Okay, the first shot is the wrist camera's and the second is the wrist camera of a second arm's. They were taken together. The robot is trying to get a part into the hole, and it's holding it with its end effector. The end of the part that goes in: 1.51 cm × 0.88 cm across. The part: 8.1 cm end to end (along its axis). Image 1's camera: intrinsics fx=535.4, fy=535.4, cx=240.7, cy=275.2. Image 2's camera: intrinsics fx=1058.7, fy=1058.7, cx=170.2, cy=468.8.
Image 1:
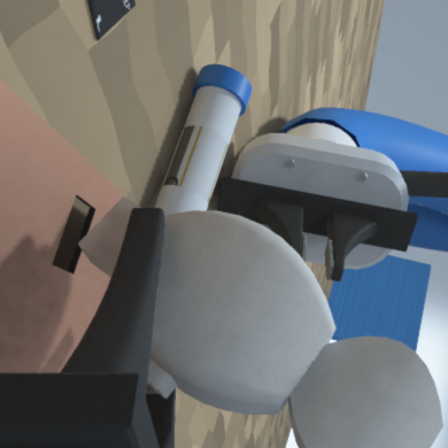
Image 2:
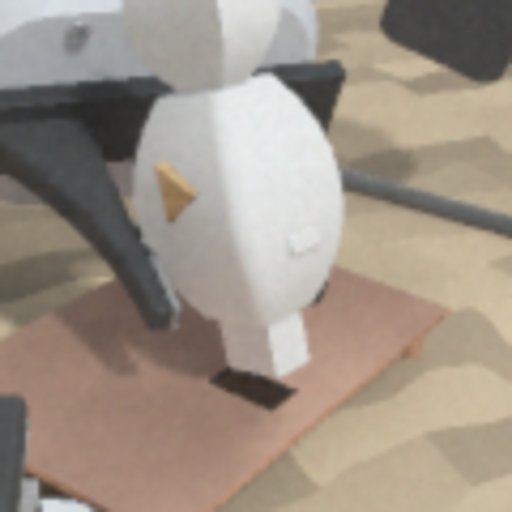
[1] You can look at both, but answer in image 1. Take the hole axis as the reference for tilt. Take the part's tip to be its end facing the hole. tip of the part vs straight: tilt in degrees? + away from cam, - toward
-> +4°

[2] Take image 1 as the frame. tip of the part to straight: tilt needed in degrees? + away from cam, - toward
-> -4°

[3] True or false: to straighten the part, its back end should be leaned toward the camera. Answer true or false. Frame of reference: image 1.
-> false

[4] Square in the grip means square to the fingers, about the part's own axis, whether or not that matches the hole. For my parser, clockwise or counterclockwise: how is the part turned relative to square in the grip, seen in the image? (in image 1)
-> counterclockwise

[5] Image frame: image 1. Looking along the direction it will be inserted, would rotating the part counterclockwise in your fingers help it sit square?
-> No

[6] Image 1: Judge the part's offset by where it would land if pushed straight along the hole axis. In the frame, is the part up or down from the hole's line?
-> It's up from the line in the frame.

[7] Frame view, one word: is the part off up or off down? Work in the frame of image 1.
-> up

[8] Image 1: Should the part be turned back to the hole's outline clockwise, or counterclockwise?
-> counterclockwise

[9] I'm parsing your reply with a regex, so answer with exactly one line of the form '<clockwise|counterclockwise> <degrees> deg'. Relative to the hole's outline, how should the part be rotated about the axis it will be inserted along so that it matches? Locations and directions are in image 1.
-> counterclockwise 14 deg

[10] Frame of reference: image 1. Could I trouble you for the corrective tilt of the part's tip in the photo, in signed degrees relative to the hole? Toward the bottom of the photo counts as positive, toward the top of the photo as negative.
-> +19°

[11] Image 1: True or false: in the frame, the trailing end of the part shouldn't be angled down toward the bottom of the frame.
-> True
